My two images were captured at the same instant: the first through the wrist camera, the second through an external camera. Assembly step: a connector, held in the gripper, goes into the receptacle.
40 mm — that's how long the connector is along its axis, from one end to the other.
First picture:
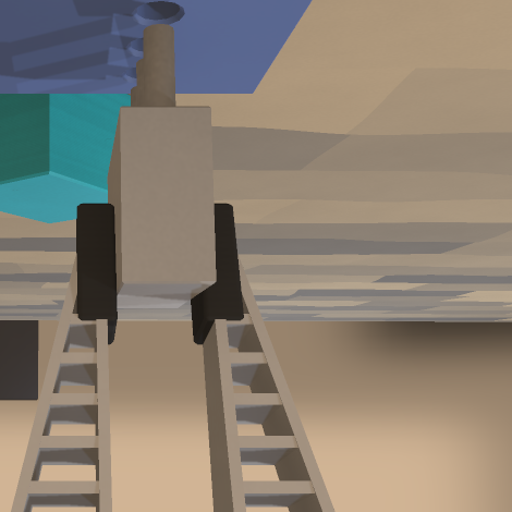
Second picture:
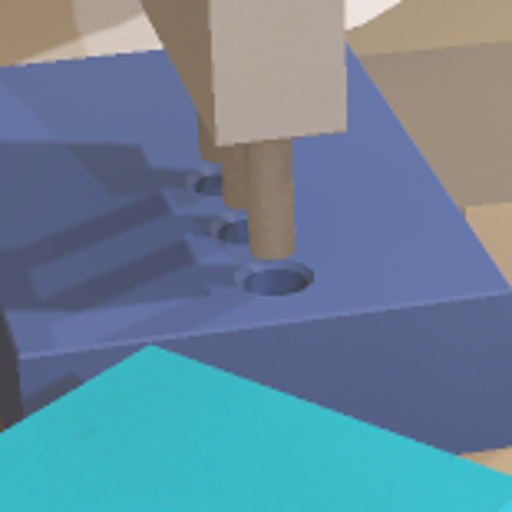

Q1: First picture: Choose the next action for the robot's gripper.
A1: It's lined up and straight, so guide it straight in.
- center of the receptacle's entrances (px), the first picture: (150, 47)
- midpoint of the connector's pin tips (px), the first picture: (150, 62)
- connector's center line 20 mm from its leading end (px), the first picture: (152, 177)
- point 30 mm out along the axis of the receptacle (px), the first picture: (153, 219)
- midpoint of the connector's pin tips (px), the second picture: (246, 200)
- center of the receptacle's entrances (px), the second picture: (248, 227)
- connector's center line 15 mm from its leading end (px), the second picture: (239, 62)
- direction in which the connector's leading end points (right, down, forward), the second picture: [0.00, 0.80, 0.60]
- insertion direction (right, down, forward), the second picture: [0.00, 0.80, 0.60]
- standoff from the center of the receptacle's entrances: 3 mm
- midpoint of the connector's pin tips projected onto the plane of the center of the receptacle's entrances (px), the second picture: (247, 226)
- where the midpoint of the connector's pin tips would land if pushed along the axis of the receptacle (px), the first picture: (150, 46)
